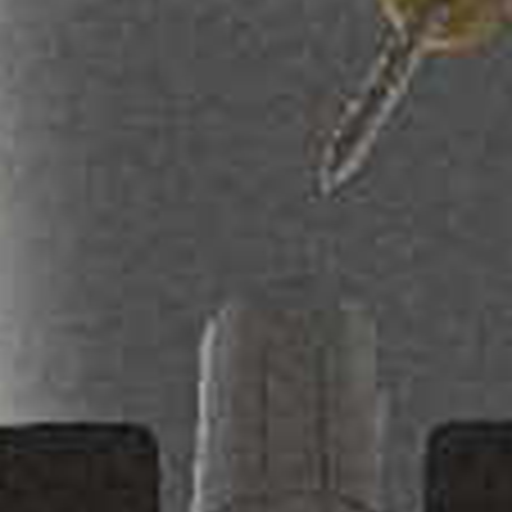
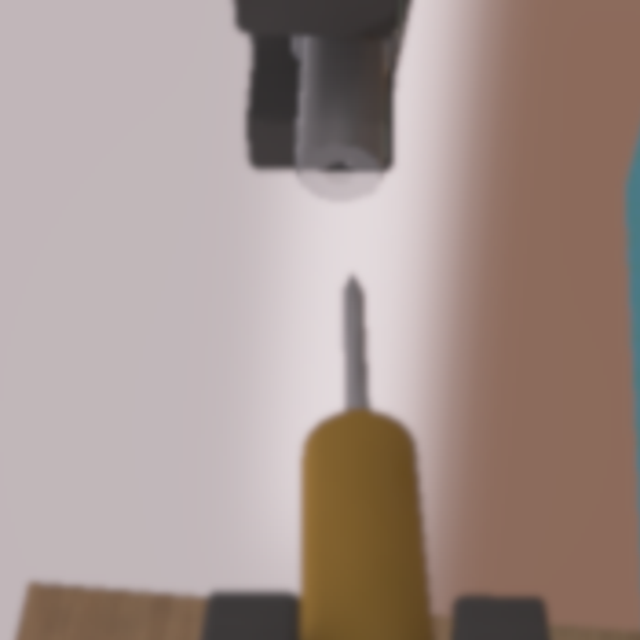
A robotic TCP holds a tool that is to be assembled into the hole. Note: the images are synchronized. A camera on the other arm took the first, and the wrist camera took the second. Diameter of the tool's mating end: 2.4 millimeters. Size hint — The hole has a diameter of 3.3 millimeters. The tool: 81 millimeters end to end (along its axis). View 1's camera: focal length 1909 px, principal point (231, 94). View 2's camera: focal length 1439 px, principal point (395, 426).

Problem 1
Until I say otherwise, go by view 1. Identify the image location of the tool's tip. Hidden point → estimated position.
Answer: (324, 185)
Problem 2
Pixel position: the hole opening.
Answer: (291, 351)
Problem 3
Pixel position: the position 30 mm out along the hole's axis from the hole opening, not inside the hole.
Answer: (286, 114)
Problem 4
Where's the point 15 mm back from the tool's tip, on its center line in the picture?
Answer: (389, 79)
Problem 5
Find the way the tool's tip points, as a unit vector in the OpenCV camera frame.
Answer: [-0.34, 0.46, -0.82]
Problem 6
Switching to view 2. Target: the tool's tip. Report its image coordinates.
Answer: (352, 273)
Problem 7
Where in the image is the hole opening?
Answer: (339, 174)
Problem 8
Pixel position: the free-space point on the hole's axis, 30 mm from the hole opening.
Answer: (329, 396)
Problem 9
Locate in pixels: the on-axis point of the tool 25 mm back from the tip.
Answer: (358, 420)
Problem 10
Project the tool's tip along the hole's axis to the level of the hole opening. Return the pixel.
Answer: (356, 160)
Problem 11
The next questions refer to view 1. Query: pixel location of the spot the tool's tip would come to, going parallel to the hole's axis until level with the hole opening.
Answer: (332, 323)
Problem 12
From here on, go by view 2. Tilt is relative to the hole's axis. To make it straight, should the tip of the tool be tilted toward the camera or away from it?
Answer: The tip should be tilted 19° toward the camera.
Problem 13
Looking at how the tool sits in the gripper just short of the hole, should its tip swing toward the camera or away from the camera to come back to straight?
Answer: Its tip should swing 19° toward the camera.
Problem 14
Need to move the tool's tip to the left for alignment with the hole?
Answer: yes
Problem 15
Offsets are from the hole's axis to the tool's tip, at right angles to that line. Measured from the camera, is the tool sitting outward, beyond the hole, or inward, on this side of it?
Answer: Inward
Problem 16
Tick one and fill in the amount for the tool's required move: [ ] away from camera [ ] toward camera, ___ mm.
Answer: Away from camera, 2.4 mm
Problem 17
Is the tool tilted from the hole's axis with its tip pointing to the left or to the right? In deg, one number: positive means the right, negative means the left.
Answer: -2
